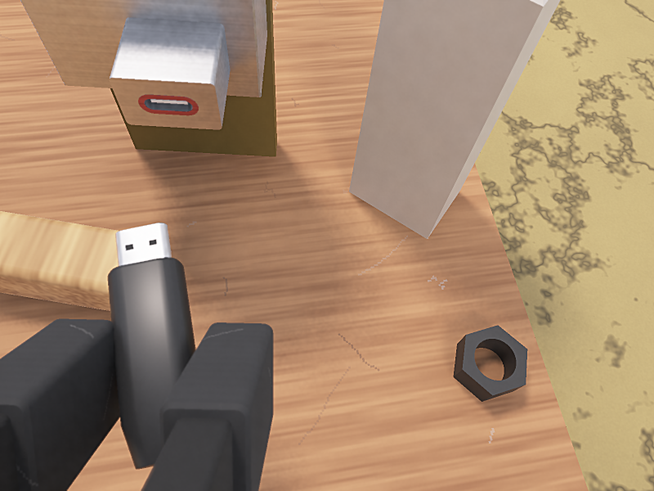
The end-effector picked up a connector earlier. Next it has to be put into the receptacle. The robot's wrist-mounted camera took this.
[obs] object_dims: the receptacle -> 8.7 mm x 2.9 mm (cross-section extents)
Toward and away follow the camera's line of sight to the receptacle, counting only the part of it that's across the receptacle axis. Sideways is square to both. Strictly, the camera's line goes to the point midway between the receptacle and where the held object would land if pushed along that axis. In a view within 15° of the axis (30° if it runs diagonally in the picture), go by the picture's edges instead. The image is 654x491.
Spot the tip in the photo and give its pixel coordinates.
[141, 229]
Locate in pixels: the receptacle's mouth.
[168, 105]
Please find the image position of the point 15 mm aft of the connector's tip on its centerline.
[151, 317]
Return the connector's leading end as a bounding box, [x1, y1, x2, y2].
[115, 221, 167, 236]
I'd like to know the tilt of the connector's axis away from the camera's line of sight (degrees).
64
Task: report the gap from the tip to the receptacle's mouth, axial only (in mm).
25.6
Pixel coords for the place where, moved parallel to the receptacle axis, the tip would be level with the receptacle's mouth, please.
[166, 107]
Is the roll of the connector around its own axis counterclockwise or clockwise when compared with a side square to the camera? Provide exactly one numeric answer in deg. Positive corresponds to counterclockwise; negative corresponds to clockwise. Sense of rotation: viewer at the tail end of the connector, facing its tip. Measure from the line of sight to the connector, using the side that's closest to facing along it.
14
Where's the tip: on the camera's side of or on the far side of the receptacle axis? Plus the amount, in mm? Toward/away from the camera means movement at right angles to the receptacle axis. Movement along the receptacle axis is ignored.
0.7 mm to the far side
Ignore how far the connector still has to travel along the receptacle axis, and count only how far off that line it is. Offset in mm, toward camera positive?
-0.7 mm
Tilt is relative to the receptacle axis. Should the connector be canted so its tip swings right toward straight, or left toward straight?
Right
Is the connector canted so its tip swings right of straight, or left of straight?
Left
